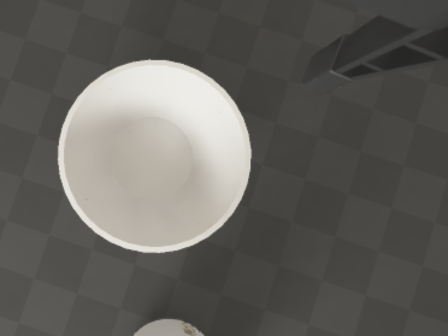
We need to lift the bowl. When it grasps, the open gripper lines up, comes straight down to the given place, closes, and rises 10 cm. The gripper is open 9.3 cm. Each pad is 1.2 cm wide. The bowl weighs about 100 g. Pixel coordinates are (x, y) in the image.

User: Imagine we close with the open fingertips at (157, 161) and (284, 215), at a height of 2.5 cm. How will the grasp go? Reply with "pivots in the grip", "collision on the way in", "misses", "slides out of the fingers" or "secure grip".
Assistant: pivots in the grip
